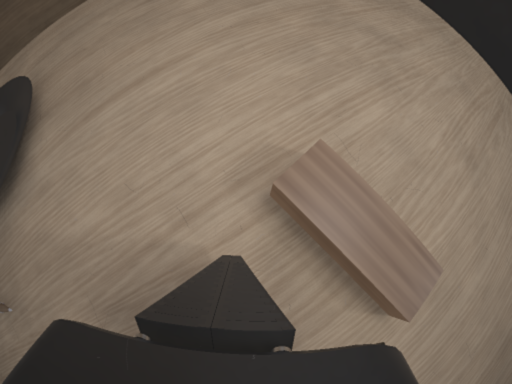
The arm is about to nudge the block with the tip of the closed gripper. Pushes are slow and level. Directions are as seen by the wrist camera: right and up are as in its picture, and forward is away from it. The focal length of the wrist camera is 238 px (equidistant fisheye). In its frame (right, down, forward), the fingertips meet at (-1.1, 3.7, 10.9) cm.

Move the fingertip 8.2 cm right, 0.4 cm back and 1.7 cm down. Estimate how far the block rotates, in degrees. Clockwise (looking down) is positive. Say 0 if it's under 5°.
-13

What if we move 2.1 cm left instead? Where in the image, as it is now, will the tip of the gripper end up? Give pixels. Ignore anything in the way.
(190, 267)

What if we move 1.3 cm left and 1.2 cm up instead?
(204, 242)

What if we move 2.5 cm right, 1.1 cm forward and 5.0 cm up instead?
(282, 166)

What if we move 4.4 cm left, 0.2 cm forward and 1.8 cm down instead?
(153, 294)

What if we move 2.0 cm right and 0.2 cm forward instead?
(274, 267)
